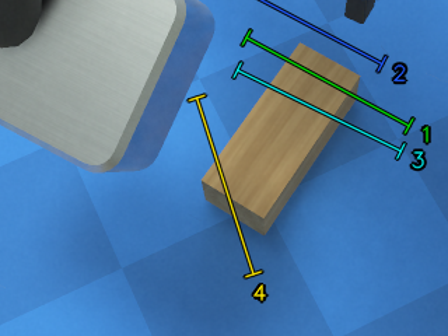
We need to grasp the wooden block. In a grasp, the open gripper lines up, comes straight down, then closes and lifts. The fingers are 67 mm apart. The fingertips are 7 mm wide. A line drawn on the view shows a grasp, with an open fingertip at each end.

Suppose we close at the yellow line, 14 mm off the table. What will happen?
It slips out as the fingers close.
